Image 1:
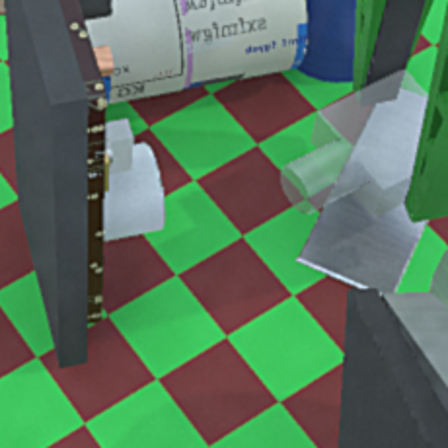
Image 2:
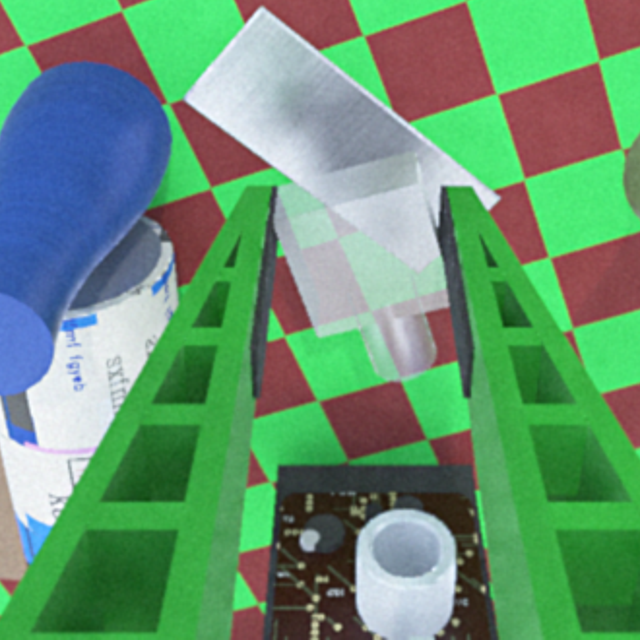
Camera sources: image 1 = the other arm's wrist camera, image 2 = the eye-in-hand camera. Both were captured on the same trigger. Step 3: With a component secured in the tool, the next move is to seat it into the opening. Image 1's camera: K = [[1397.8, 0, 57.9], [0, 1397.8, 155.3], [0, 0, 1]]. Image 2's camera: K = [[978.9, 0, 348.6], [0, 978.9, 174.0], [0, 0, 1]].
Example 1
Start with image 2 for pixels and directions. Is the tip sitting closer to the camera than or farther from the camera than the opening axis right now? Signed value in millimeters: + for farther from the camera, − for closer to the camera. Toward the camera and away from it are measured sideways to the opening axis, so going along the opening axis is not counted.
+12
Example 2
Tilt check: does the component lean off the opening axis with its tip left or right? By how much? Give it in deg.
16.7° right
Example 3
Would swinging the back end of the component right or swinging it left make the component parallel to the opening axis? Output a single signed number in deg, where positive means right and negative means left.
+16.7
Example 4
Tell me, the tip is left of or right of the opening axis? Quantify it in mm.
1 mm left
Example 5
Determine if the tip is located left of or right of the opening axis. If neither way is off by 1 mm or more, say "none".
Left
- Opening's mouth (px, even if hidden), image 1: (154, 185)
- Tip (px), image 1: (295, 190)
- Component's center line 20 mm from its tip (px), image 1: (376, 149)
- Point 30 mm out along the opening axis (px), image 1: (305, 155)
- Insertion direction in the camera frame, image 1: [-0.97, 0.19, -0.12]
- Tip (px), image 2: (405, 360)
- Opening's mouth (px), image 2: (406, 546)
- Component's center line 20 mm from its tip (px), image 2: (371, 263)
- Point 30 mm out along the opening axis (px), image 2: (412, 410)
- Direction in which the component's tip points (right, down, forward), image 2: [0.29, 0.84, 0.46]
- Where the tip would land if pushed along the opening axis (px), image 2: (400, 490)
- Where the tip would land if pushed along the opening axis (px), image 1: (150, 219)
